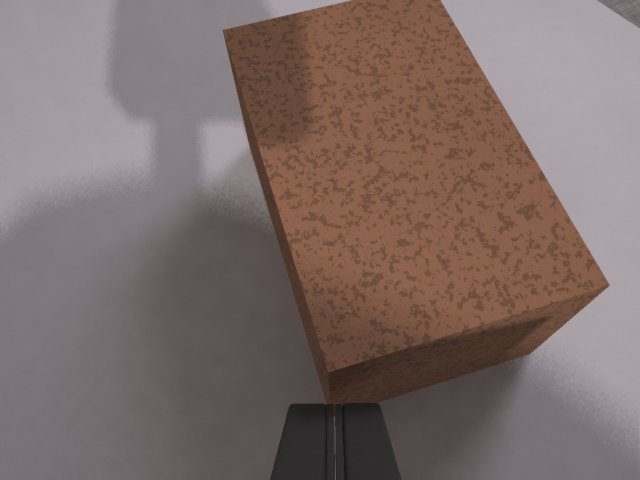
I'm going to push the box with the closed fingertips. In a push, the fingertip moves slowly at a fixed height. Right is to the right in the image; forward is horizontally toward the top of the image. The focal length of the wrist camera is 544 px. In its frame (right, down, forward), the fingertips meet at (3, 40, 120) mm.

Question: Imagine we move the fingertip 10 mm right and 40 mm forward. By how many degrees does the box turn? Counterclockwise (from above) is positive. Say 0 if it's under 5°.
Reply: 0
